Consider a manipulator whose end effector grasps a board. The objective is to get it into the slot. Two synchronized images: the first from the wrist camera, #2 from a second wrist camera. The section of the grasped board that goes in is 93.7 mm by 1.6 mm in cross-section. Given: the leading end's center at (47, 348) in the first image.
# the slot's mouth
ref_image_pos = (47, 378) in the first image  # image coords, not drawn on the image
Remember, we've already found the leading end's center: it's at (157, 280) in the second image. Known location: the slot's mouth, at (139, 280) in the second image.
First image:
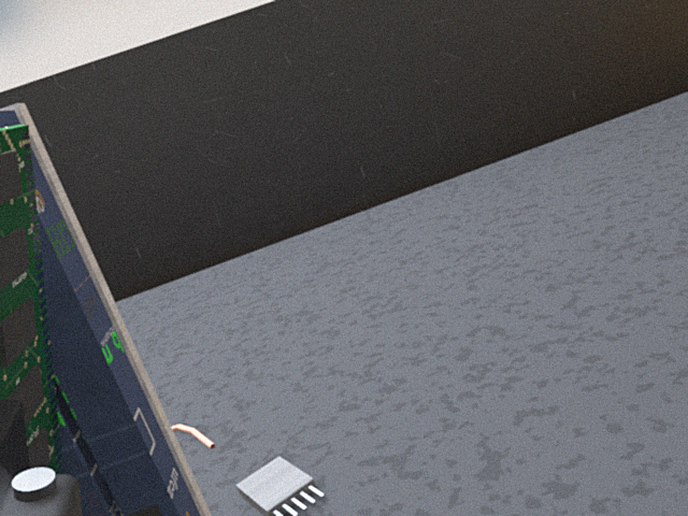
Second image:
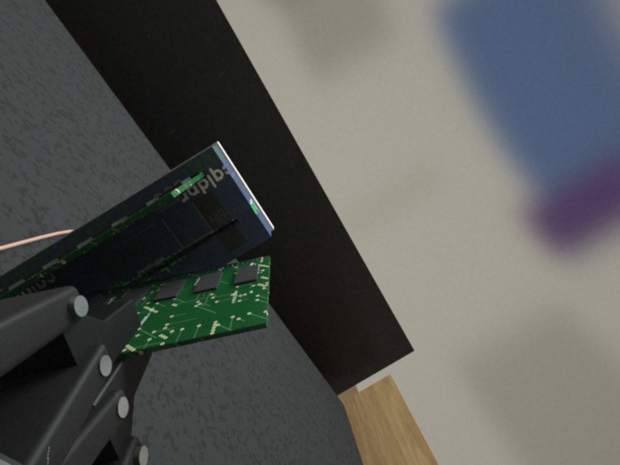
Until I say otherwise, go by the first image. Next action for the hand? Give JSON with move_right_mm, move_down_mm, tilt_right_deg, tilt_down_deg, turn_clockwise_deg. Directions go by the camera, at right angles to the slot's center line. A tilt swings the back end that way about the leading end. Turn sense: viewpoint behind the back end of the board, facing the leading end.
{"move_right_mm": -1.3, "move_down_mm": 7.6, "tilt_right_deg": 1, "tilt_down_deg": -2, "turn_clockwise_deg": -20}
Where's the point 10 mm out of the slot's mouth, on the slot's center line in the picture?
(31, 398)
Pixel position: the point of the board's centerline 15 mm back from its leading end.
(21, 379)
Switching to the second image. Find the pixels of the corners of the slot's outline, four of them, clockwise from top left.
(47, 333), (230, 222), (233, 226), (50, 336)
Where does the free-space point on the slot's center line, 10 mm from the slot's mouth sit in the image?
(130, 290)
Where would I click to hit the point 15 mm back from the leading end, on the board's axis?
(144, 296)
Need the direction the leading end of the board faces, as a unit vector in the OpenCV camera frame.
[-0.10, -0.27, 0.96]
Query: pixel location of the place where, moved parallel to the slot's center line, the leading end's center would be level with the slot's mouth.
(159, 278)
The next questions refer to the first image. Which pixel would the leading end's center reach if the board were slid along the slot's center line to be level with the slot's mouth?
(50, 345)
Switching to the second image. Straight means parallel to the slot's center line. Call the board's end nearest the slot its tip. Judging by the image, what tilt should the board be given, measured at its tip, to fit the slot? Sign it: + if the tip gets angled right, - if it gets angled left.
-2°
